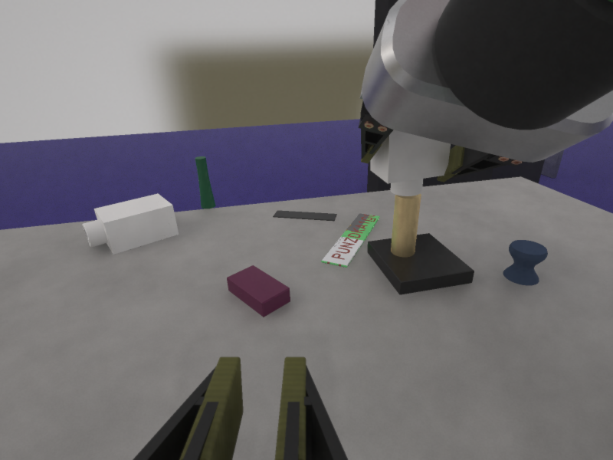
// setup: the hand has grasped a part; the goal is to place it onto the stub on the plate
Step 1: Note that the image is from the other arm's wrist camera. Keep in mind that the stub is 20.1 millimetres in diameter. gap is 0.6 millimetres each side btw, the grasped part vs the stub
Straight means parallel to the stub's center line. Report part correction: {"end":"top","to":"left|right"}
{"end":"top","to":"right"}

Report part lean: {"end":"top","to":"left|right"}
{"end":"top","to":"left"}

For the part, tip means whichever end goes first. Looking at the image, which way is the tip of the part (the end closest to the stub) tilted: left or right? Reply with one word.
right

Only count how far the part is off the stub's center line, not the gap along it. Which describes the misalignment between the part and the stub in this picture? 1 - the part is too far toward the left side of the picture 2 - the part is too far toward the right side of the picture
1
